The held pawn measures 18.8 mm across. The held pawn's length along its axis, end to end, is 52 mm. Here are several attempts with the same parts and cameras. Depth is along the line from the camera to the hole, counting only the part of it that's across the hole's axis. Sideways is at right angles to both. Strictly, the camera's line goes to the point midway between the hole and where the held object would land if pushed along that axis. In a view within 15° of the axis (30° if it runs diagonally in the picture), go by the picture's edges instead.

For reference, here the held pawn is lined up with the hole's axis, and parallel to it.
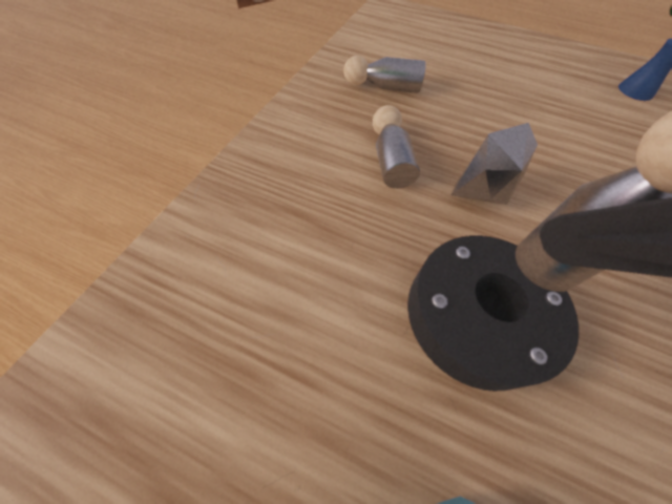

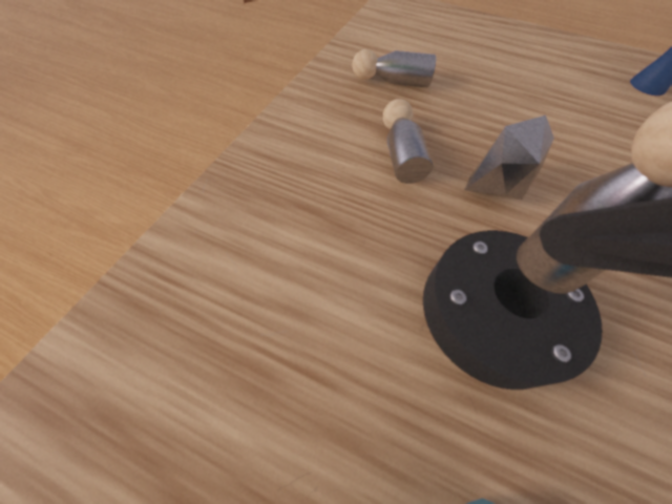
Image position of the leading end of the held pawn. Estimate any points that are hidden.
(548, 266)

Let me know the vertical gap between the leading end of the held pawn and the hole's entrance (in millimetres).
22.9 mm

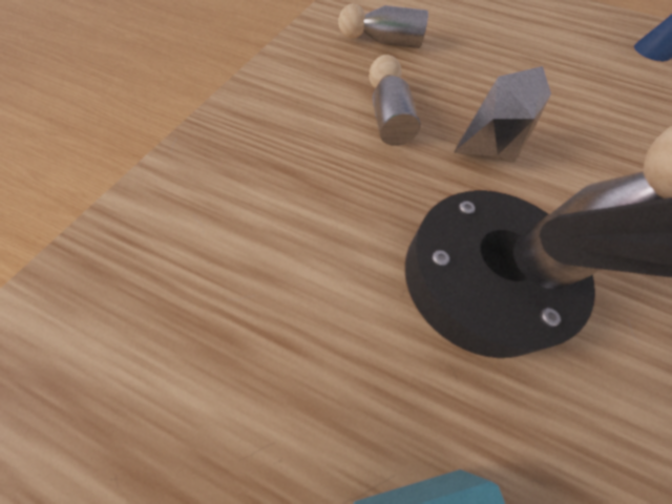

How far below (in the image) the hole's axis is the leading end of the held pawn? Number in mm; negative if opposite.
7.5

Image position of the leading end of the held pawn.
(543, 260)

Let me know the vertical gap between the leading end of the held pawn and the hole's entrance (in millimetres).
8.3 mm

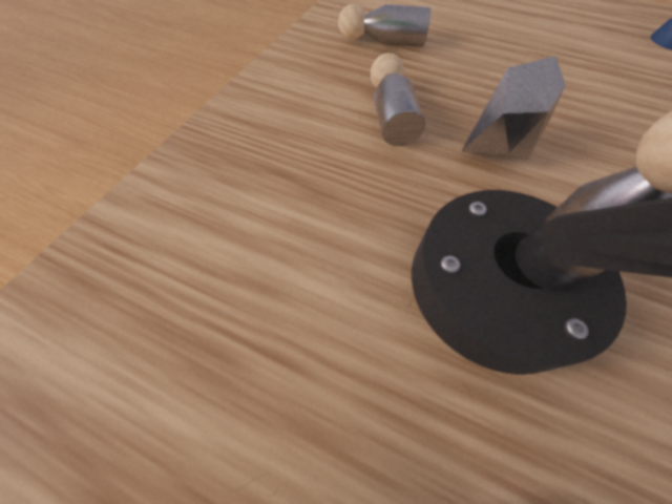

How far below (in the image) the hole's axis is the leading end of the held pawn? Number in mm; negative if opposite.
4.4

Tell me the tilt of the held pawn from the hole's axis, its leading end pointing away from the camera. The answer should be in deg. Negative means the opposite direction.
-1.4

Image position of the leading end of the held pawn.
(546, 263)

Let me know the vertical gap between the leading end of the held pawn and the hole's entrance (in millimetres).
0.7 mm

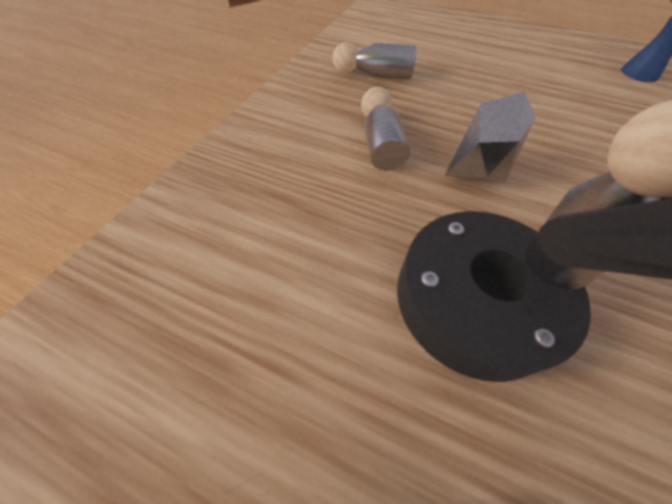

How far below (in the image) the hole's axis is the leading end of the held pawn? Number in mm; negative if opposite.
8.7

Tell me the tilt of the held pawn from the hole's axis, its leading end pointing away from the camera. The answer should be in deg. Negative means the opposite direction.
11.0

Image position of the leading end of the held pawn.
(559, 260)

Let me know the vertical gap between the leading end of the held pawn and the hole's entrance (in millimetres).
11.6 mm

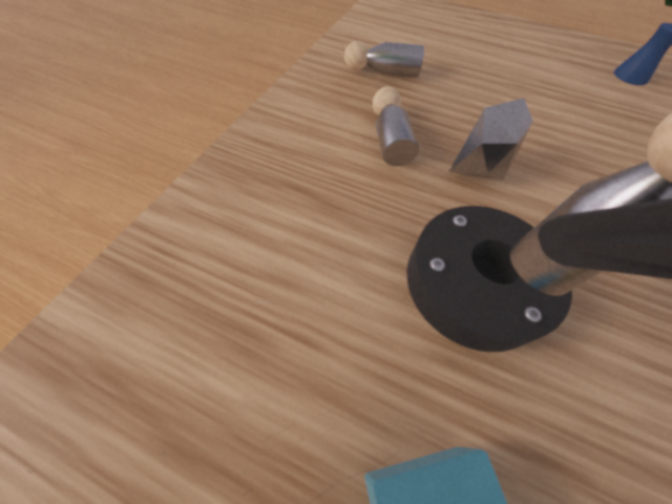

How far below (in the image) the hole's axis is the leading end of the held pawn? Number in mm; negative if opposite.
10.2

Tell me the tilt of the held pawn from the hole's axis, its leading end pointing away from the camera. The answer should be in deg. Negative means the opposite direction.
-10.9

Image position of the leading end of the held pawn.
(539, 268)

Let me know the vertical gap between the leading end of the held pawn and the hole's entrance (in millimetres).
23.3 mm

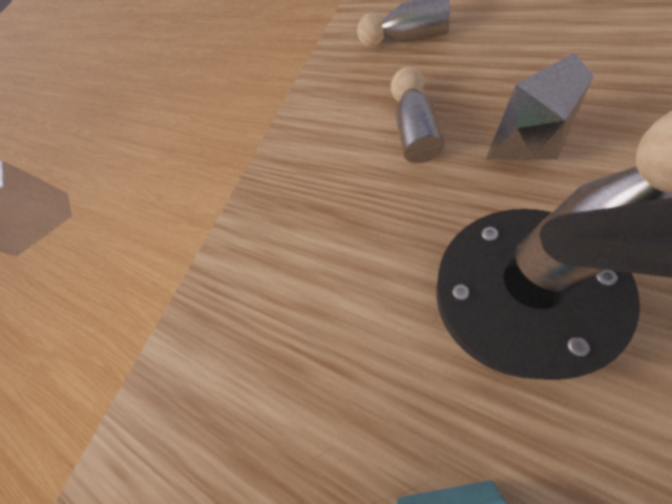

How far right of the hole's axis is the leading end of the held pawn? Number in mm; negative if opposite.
-0.8

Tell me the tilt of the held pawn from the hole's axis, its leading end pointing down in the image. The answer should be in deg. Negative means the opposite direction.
8.5

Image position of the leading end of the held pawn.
(546, 263)

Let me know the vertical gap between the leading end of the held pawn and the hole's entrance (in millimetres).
13.1 mm

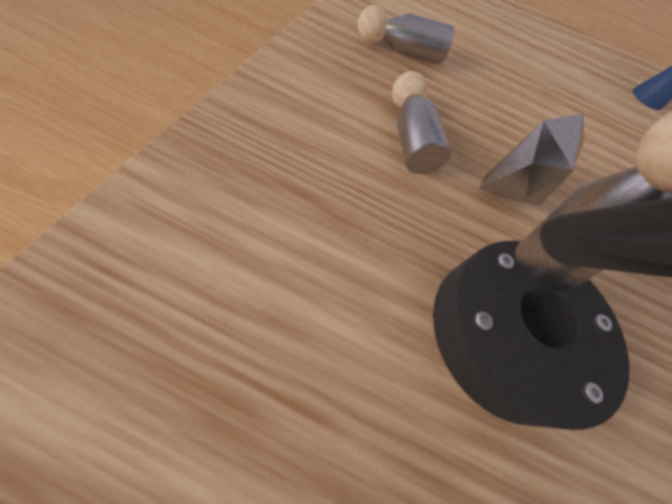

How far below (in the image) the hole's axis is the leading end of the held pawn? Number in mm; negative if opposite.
-15.0

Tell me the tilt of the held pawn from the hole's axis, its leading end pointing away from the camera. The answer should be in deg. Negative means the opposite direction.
6.7

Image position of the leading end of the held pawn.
(546, 263)

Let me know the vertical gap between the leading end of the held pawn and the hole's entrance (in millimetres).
11.6 mm
